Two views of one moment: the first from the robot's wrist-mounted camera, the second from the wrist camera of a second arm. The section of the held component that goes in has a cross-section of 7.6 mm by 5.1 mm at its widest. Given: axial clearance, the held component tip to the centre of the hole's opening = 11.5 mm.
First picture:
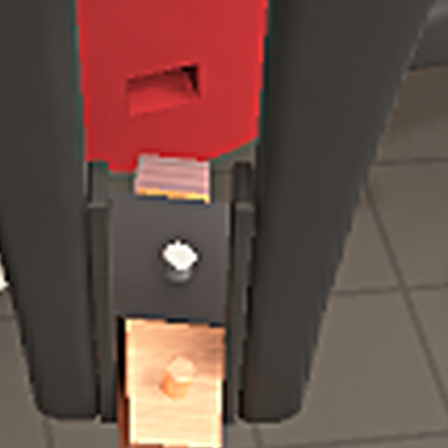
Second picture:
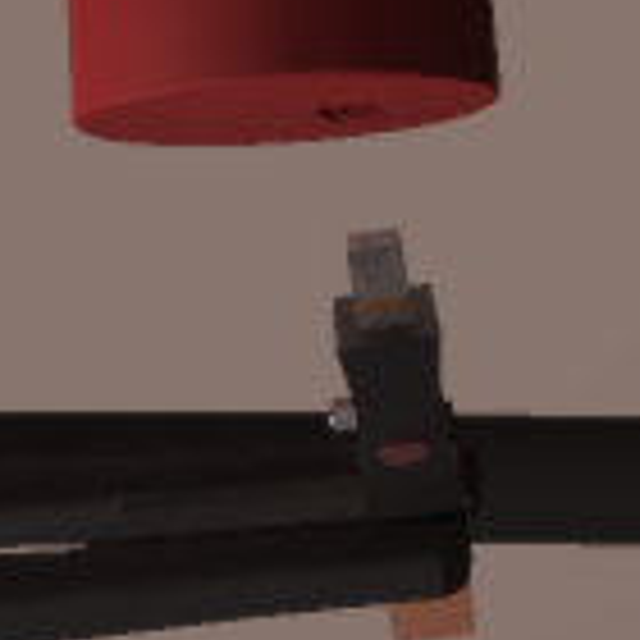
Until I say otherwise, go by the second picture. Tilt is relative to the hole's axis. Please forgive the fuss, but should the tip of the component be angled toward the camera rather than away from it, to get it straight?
No
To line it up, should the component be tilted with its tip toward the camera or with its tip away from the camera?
Tilt it 18° with its tip away from the camera.
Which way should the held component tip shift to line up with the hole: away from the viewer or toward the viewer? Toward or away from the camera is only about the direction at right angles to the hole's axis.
Toward
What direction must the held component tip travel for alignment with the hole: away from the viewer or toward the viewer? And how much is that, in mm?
2.8 mm toward
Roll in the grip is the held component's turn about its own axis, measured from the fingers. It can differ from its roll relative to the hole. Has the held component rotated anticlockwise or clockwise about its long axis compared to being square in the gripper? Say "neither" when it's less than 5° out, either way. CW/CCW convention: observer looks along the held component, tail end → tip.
Clockwise
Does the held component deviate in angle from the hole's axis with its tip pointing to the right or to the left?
Left
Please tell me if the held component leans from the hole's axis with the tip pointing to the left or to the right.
Left
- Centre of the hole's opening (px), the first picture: [164, 89]
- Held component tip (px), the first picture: [171, 172]
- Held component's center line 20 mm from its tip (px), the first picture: [169, 323]
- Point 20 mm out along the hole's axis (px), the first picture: [221, 220]
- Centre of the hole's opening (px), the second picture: [352, 112]
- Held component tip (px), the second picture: [373, 239]
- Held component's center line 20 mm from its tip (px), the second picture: [406, 447]
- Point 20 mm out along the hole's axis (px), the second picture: [369, 332]
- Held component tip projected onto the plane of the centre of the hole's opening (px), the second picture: [363, 116]
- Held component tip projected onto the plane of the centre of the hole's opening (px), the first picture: [139, 99]
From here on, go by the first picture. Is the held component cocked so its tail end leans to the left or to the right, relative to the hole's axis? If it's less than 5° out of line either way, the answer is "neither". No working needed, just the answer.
Left
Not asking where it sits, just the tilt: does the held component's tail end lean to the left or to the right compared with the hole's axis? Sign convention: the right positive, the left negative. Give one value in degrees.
-18
